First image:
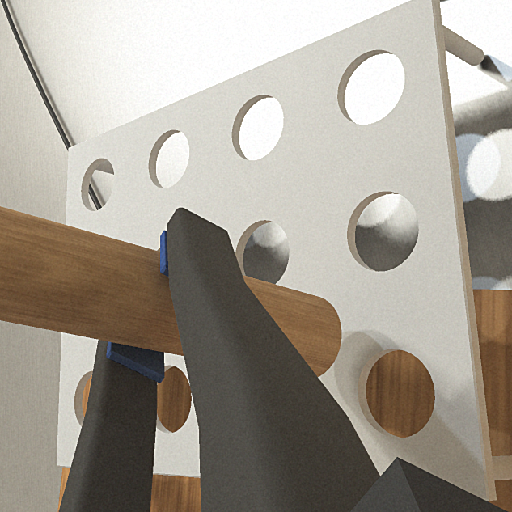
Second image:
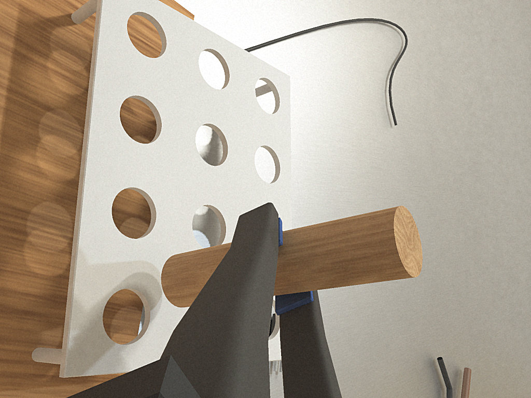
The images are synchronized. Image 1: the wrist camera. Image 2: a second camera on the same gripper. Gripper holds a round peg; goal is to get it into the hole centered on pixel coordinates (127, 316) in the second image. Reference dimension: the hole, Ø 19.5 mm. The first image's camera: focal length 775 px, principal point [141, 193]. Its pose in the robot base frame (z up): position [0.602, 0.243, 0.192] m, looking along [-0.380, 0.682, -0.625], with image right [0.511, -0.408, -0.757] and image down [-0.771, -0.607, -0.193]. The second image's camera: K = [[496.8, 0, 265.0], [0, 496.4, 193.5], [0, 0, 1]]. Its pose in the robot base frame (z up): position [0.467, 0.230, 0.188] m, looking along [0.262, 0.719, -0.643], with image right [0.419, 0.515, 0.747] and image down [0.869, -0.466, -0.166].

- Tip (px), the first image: [308, 337]
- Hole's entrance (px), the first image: [394, 392]
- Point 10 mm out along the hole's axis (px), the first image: [369, 391]
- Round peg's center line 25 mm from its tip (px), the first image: [228, 318]
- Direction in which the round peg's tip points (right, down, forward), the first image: [0.80, 0.26, 0.54]
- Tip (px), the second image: [181, 280]
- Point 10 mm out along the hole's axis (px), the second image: [144, 316]
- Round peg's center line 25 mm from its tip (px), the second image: [234, 271]
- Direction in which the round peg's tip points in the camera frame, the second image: [-0.80, 0.22, 0.55]
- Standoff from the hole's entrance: 14 mm
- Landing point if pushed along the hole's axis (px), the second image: [158, 282]
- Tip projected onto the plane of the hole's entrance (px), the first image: [343, 341]
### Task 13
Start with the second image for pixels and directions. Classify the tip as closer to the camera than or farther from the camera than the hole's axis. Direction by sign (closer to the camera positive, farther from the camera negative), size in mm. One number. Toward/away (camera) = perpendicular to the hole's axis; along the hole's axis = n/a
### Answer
-13
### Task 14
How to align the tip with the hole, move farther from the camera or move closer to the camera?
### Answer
Closer
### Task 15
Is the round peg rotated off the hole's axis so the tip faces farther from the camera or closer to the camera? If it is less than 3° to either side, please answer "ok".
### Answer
Closer
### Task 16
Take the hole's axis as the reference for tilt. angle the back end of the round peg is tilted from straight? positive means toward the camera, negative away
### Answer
-5.5°
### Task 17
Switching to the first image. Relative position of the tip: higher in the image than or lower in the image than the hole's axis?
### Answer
Higher
